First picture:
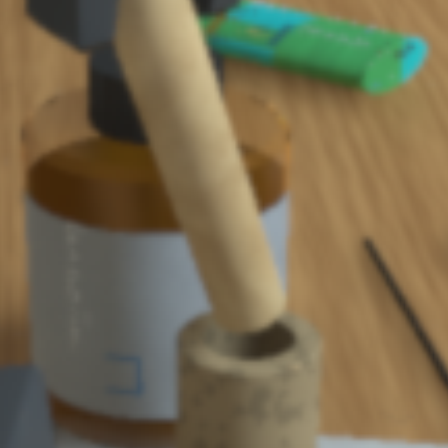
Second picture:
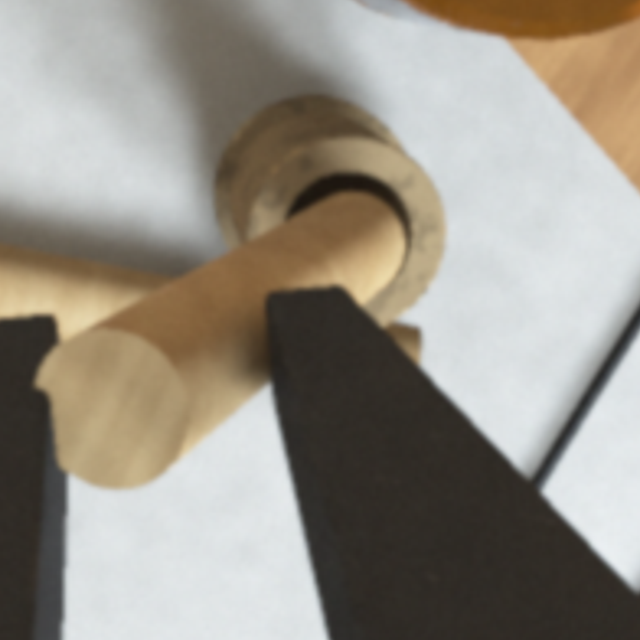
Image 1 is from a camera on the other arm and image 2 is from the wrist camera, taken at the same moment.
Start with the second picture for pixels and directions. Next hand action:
Tilt the gripped round peg's back end 21° right, pivoting on its leading end. Then guide it straight in.
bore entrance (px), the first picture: [249, 337]
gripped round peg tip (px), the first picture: [249, 307]
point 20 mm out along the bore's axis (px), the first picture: [251, 227]
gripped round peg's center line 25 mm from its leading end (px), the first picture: [209, 188]
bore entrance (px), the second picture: [347, 236]
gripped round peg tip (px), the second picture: [353, 243]
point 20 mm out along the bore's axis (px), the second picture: [371, 264]
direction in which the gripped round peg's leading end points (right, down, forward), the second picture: [0.33, -0.21, 0.92]
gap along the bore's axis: 5.7 mm
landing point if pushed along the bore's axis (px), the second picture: [346, 236]
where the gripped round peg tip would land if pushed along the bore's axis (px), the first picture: [249, 337]
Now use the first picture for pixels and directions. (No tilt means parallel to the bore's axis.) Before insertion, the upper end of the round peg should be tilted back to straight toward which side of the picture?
Right
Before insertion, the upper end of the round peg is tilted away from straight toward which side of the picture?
Left
